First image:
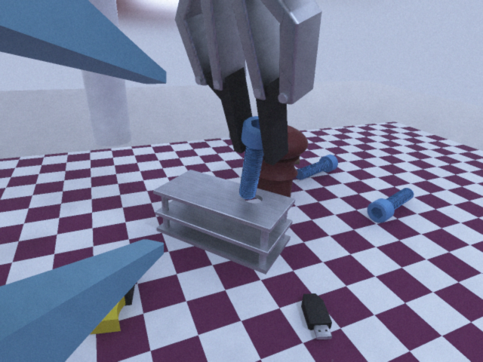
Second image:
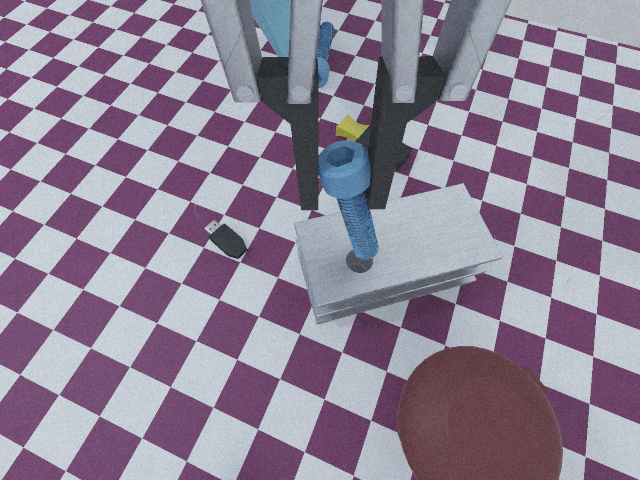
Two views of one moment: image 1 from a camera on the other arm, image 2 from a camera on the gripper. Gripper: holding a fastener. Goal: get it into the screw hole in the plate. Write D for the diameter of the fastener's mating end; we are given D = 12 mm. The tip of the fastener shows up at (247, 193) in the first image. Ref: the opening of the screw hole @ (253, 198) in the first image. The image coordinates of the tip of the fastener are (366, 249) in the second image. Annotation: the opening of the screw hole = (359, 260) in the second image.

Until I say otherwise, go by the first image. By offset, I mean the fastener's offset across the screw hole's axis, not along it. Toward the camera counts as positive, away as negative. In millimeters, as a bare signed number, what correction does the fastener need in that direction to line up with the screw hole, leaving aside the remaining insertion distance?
-0.8
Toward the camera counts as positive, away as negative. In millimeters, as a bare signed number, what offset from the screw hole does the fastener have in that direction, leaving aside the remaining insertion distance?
0.8
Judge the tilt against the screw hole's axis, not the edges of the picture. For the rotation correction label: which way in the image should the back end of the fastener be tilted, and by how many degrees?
Left, 5°
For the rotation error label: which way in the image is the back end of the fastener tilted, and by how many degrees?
Right, 5°
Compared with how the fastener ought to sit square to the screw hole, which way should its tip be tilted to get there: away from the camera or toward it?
Toward it
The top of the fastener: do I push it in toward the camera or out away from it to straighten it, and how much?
Out away from the camera, 18 degrees
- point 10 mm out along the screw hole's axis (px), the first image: (254, 186)
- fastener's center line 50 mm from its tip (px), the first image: (257, 135)
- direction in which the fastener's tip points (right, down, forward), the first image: [-0.11, 0.72, 0.69]
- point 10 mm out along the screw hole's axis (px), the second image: (361, 251)
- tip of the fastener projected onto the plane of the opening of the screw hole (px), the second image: (365, 253)
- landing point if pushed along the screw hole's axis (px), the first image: (246, 198)
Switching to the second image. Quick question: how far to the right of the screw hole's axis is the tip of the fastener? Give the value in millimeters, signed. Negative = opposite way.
+1.7
